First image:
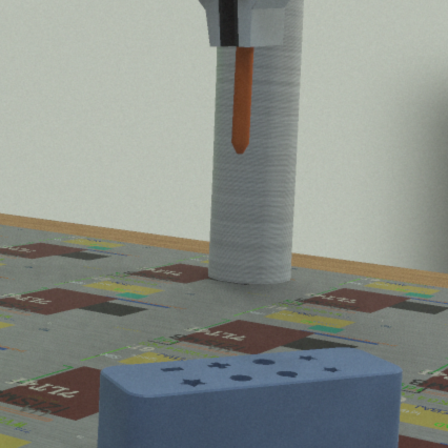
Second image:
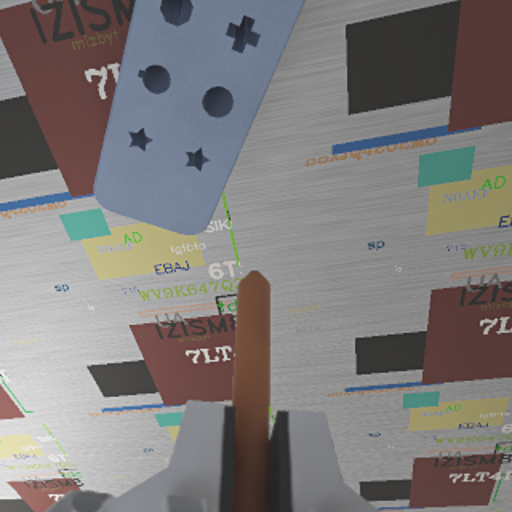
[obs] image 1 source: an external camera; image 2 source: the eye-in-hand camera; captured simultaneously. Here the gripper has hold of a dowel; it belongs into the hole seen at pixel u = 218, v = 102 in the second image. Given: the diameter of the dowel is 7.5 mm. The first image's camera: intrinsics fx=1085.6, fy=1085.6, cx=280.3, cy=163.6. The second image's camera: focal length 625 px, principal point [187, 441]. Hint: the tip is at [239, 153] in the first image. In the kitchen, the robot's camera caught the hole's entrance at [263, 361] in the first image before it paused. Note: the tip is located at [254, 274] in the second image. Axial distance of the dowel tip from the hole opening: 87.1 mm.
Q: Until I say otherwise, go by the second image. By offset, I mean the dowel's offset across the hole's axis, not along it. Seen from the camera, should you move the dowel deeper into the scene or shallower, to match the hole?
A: Deeper
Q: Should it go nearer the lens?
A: No
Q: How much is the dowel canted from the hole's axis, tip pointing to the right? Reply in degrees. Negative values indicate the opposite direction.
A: 0
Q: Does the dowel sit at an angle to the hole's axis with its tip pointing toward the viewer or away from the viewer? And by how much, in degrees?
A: 0°
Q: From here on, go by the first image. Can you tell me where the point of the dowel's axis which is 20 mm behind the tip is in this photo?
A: [242, 106]
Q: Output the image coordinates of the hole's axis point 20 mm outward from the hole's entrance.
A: [266, 314]
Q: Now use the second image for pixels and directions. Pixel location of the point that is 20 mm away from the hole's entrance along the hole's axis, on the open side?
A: [214, 138]
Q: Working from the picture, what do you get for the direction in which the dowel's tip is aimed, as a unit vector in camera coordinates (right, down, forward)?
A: [0.08, -0.83, 0.55]
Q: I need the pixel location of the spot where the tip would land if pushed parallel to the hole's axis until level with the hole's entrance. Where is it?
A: [259, 78]
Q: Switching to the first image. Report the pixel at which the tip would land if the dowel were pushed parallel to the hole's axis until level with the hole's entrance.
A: [229, 358]
